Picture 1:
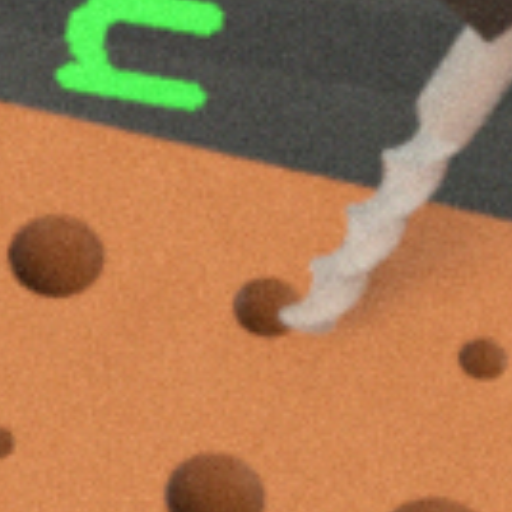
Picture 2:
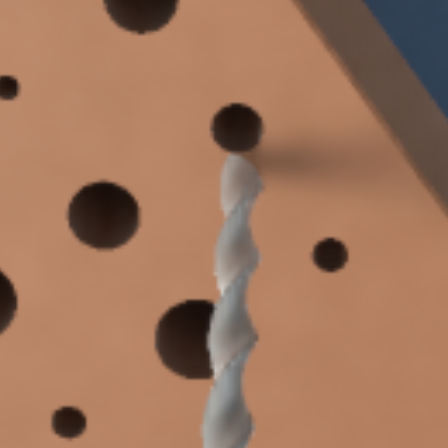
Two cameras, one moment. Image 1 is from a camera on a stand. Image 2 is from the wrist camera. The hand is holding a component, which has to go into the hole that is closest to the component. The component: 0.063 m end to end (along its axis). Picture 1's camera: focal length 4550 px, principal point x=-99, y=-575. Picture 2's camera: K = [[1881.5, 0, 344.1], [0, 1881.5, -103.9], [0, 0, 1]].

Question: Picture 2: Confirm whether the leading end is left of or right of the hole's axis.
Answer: right
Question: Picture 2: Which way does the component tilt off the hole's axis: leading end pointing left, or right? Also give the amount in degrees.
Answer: left, 3 degrees
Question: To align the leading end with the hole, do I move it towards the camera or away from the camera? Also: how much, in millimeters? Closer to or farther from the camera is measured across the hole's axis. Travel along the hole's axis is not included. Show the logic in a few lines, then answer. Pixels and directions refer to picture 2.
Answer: Picture 2: leading end at x=243, y=168, hole at x=237, y=128
Picture 1: leading end at x=306, y=320, hole at x=267, y=306
Let g be the gap along the axis, d the offset away from picture 2's camera, and s the offset to the right in picture 2
s ≈ 1.0 mm
In picture 2 it looks 3.2 mm out along the axis: 0.34 g + 0.94 d - 0.01 s = 3.2
In picture 1 it looks -0.6 mm out along the axis: 0.51 g - 0.69 d + 0.52 s = -0.6
Solving: g = 1.6 mm, d = 2.8 mm
So: towards, 2.8 mm
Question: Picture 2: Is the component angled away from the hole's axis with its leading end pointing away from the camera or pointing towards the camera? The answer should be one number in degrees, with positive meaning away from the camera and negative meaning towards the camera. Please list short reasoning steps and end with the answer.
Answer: If it were straight, the component would be seen about 21° from end-on
It's seen about 36° from end-on
Its back end leans 36 - 21 = 15° away from the camera, so its leading end points towards the camera
So: -15
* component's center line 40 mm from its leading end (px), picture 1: x=472, y=78
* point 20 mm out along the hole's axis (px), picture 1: x=278, y=130
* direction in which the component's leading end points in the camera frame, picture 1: [-0.15, 0.50, 0.86]
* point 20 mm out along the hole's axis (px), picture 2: x=222, y=222
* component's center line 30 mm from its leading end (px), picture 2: x=228, y=431
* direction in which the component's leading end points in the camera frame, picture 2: [-0.01, -0.47, 0.88]
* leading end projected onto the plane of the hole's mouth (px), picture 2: x=244, y=161
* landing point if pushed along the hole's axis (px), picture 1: x=305, y=333
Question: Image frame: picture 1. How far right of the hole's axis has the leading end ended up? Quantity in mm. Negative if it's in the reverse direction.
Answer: 2.5
